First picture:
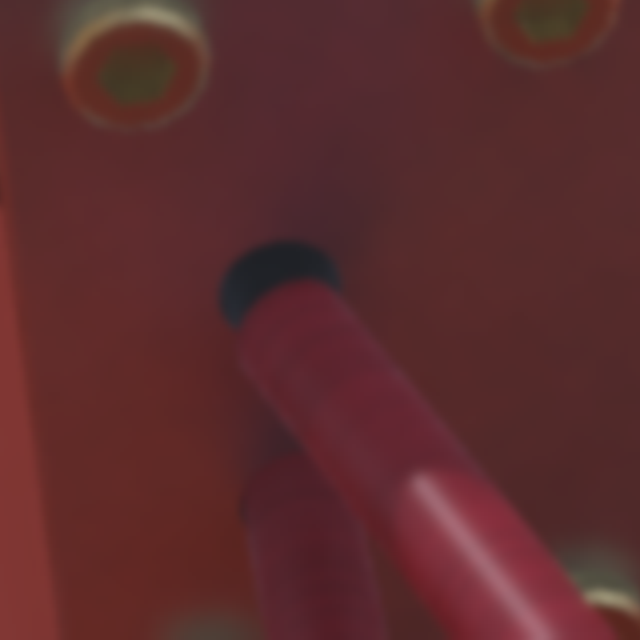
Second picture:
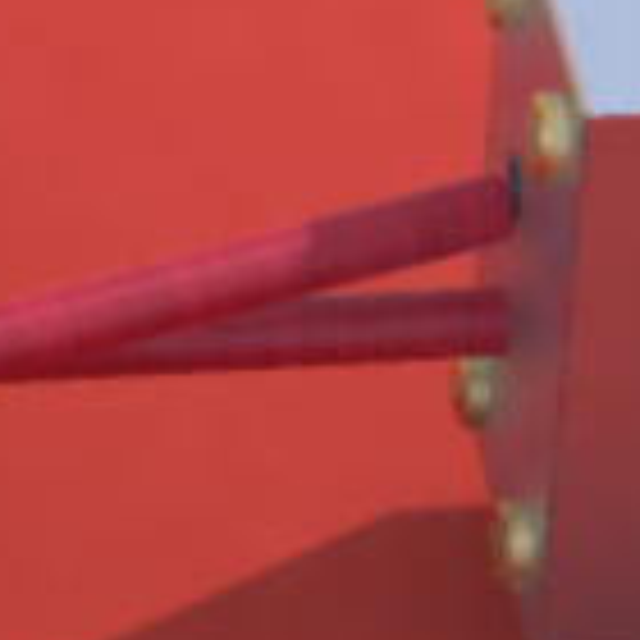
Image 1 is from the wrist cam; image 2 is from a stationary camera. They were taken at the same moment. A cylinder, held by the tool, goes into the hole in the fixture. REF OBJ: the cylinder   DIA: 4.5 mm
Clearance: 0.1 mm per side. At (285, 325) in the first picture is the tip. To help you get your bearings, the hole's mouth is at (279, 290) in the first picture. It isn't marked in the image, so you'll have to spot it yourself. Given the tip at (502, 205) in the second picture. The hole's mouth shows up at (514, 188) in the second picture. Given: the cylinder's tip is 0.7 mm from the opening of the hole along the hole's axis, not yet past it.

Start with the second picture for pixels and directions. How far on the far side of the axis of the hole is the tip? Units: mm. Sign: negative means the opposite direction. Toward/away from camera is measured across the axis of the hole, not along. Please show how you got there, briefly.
The second picture: tip at (502, 205), hole at (514, 188)
The first picture: tip at (285, 325), hole at (279, 290)
Let g be the gap along the axis, d the offset away from the second picture's camera, and s the offset downward in the second picture
s ≈ 1.0 mm
In the second picture it looks 0.8 mm out along the axis: 0.98 g + 0.18 d = 0.8
In the first picture it looks 0.0 mm across the axis (right is positive): -0.84 d + 0.54 s = 0.0
Solving: g = 0.7 mm, d = 0.6 mm
Answer: +0.6

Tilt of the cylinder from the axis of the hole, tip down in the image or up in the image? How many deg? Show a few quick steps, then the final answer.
Tip at (502, 205)
30 mm back along its center line: (63, 323)
If it were straight, that would be at (23, 230)
The difference has a component of 94.0 px down in the image
At about 16.32 px/mm, that's 94.0 / 16.32 = 5.8 mm
Its back end leans asin(5.8 / 30) = 11° that way, so its tip points up in the image
Answer: up, 11°

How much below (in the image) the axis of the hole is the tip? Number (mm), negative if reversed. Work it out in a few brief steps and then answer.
Tip at (502, 205), hole at (514, 188)
Gap along the axis ≈ 0.7 mm
Pushed straight in, it lands at (513, 204)
Its miss has a component of 15.8 px down in the image
Scale that way ≈ 16.06 px/mm
Offset = 15.8 / 16.06 = 1.0 mm
Answer: +1.0

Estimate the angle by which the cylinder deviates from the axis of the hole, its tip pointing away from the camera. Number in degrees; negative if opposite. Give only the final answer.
+14

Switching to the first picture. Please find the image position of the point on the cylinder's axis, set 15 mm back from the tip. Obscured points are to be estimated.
(457, 541)

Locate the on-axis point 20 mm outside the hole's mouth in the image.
(346, 626)

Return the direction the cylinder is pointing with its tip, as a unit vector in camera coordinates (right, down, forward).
[-0.56, -0.38, 0.74]

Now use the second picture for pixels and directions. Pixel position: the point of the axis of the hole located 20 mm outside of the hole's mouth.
(196, 205)

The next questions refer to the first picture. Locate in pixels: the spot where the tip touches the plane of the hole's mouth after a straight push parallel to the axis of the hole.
(283, 315)
